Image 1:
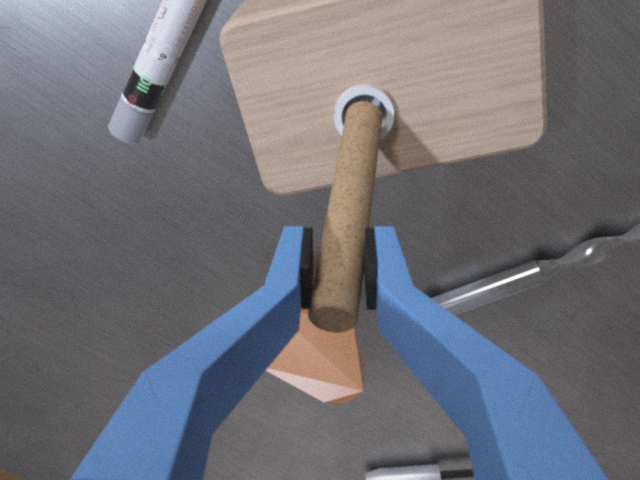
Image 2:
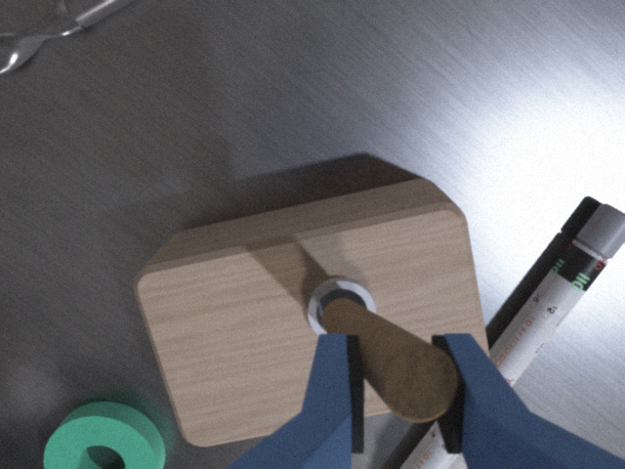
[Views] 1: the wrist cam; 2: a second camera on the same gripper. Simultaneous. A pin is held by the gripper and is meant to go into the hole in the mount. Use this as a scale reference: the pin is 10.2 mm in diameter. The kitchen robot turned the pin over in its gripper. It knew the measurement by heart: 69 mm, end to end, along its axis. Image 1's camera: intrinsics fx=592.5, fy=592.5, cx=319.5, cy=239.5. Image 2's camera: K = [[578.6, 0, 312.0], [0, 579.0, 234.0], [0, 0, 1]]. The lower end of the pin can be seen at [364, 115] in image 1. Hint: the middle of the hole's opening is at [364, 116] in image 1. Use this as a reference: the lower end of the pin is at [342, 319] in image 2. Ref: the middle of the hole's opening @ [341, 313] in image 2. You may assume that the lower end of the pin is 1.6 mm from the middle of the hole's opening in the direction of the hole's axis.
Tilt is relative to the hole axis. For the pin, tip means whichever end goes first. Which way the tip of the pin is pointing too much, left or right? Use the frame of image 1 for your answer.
It points too much to the right.
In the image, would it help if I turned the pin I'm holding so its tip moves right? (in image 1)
No
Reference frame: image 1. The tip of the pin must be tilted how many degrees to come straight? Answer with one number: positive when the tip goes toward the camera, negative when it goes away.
-15.8°
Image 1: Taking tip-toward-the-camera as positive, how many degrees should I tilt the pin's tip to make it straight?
-15.8 degrees
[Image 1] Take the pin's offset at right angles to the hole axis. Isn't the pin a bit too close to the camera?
Yes
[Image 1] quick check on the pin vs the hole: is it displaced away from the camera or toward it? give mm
toward the camera, 0.9 mm
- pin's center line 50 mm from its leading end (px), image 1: [343, 250]
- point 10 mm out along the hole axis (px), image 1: [365, 129]
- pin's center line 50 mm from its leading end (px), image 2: [387, 356]
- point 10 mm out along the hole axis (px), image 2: [343, 330]
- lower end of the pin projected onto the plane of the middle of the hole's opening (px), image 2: [342, 316]
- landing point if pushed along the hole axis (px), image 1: [364, 113]
